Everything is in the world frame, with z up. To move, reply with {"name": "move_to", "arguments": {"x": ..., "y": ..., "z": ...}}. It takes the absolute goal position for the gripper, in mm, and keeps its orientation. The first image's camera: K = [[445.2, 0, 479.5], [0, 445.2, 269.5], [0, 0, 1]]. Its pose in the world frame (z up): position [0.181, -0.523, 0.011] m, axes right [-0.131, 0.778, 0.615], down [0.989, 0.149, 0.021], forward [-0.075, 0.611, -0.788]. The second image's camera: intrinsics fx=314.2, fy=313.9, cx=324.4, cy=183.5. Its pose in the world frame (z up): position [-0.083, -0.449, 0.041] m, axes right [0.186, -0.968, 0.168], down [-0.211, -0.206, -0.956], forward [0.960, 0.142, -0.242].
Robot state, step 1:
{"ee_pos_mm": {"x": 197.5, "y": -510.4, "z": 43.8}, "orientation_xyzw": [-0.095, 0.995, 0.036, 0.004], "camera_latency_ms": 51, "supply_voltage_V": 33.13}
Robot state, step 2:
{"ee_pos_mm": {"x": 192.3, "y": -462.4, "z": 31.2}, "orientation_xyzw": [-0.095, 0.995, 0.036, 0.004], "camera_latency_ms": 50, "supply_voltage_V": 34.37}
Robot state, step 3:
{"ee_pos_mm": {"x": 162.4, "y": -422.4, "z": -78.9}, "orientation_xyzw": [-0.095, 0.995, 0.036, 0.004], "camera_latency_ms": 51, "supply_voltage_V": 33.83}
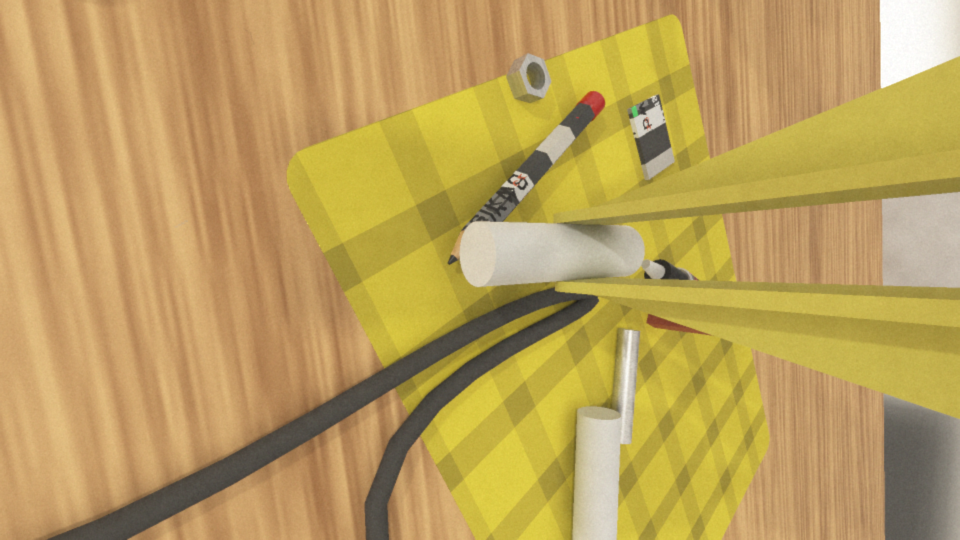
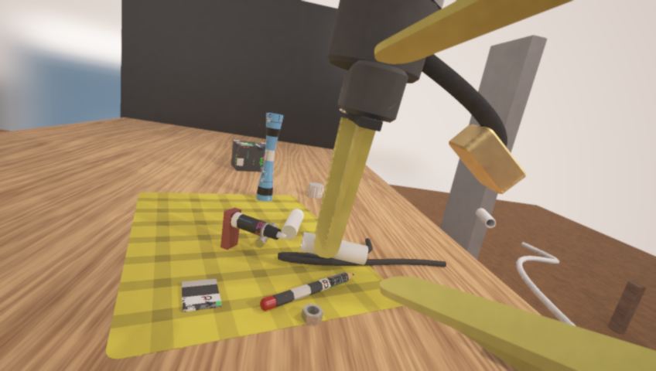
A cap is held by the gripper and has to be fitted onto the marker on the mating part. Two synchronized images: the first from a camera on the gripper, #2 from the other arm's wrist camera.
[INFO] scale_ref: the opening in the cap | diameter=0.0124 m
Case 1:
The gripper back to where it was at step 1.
{"name": "move_to", "arguments": {"x": 197.5, "y": -510.4, "z": 43.8}}
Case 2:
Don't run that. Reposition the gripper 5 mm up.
{"name": "move_to", "arguments": {"x": 162.4, "y": -422.4, "z": -73.9}}
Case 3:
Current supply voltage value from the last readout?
33.83 V
